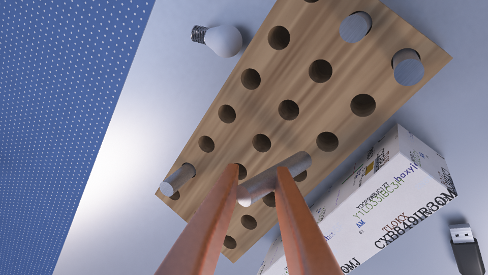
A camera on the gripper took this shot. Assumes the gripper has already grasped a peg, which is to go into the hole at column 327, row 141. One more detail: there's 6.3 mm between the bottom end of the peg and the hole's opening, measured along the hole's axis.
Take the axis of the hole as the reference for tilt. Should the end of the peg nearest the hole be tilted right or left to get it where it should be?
left
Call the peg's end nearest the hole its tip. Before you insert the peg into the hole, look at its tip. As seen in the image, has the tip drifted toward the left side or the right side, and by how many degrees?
The right side, 19 degrees
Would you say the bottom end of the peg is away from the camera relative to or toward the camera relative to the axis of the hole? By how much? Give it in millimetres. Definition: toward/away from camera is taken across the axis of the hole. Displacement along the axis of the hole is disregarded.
Away, 15.2 mm
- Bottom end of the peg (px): [303, 159]
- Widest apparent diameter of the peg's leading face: 19 px
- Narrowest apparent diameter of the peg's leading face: 14 px
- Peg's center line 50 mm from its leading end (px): [251, 190]
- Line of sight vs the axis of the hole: 24 deg
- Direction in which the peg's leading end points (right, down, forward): [0.68, -0.28, 0.68]
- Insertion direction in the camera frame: [0.39, -0.37, 0.85]
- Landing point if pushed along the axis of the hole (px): [305, 155]
